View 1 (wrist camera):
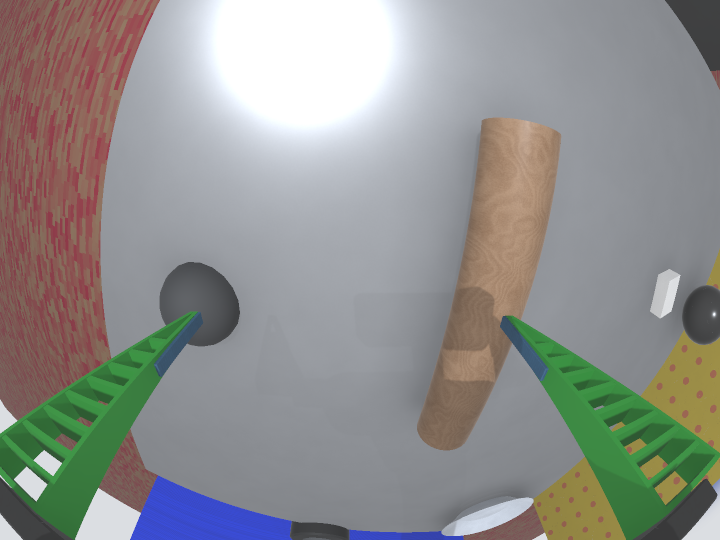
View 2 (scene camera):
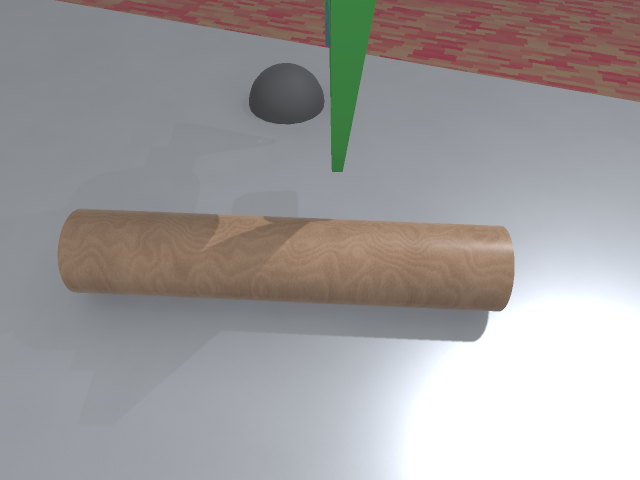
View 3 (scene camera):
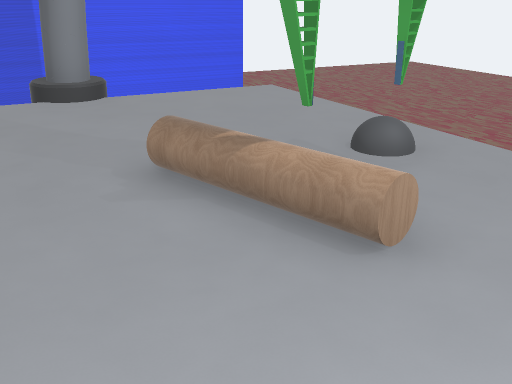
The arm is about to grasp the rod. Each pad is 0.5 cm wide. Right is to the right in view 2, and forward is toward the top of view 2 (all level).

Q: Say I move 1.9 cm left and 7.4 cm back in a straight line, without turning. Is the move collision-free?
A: Yes
